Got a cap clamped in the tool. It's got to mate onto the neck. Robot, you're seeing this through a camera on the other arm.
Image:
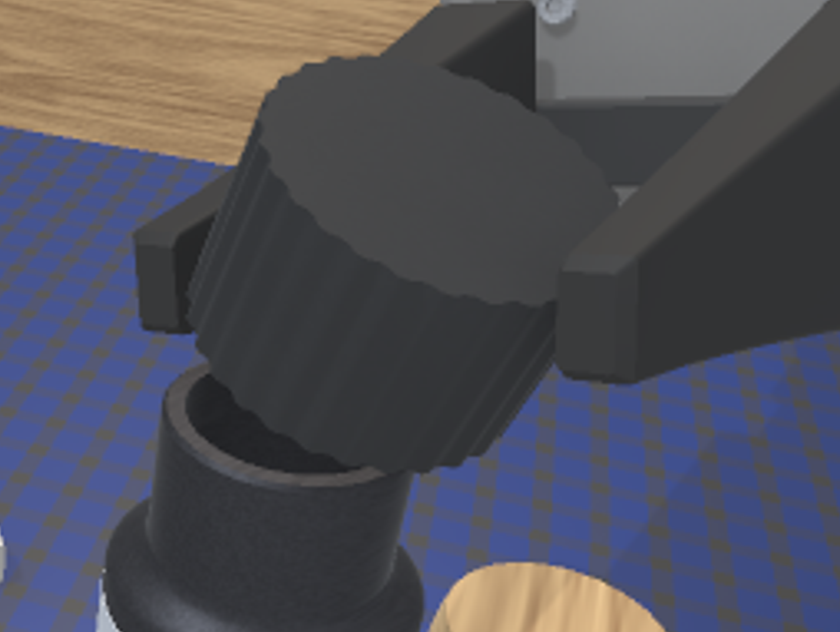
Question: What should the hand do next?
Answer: Swing the cap's tail end 13 deg left and 13 deg farther from the camera, pivoting on its lower end. Shift the cap 4.3 mm left and 1.4 mm closer to the camera. Then push it straight on.

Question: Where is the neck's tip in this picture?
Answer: (290, 414)

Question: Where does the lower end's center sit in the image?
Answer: (351, 339)

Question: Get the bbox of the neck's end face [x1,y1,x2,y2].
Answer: [167, 352, 416, 486]

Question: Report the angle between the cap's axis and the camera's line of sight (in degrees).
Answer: 51
